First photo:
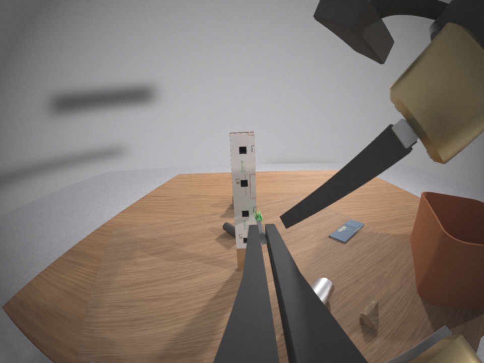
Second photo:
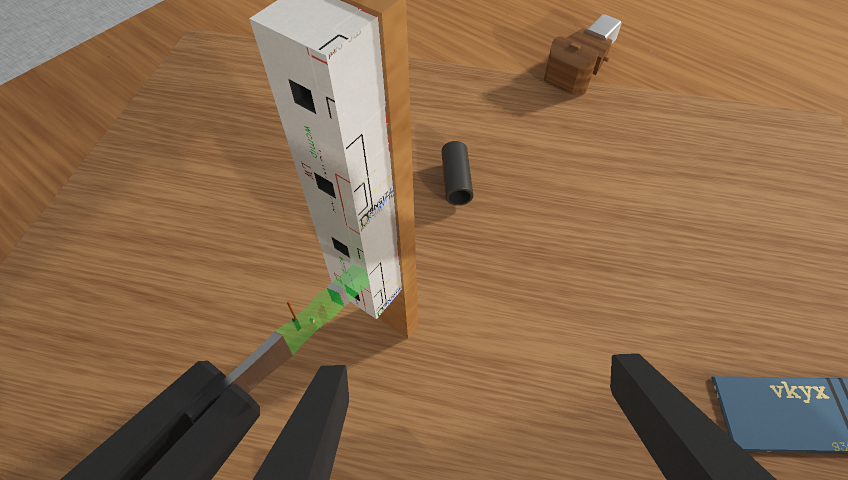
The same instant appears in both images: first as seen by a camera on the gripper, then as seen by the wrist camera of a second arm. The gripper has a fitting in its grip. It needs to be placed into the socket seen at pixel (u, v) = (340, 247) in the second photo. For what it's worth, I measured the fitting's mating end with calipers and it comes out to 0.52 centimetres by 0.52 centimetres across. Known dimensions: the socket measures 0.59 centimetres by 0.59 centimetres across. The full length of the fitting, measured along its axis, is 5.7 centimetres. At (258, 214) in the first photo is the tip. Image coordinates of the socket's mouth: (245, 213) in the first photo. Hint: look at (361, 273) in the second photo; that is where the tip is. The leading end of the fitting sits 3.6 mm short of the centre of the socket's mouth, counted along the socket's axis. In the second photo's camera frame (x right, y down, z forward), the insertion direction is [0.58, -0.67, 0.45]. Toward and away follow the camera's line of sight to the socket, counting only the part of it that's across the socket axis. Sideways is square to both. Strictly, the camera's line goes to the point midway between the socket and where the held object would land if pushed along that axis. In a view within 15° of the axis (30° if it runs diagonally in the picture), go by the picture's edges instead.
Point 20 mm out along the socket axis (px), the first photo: (245, 223)
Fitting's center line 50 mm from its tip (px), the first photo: (262, 234)
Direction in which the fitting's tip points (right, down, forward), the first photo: [0.03, -0.10, 0.99]
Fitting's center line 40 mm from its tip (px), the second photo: (252, 371)
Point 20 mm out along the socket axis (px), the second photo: (294, 295)
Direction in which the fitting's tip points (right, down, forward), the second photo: [0.60, -0.57, 0.57]
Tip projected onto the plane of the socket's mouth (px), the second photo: (369, 264)
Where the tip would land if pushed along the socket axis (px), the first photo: (257, 212)
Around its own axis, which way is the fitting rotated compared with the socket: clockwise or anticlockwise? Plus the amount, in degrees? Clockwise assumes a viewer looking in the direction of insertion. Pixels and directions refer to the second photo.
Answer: Anticlockwise, 20°
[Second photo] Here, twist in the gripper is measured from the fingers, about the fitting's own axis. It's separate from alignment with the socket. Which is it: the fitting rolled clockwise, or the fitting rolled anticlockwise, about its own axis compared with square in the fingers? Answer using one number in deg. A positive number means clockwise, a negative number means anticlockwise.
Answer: -20
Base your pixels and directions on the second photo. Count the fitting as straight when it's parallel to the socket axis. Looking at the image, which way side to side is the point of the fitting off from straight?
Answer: Right
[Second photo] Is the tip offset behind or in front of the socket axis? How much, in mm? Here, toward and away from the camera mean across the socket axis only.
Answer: In front, 6 mm
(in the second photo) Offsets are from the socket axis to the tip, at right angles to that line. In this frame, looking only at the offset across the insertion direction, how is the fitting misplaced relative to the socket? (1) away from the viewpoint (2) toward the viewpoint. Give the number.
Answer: 2
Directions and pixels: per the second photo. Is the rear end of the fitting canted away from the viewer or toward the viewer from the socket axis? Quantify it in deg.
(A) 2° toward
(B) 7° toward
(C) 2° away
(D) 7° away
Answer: B
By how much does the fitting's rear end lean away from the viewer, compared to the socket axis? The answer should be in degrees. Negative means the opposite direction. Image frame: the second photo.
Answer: -7
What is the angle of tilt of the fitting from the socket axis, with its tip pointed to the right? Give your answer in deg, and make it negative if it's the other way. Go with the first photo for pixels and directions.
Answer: 1
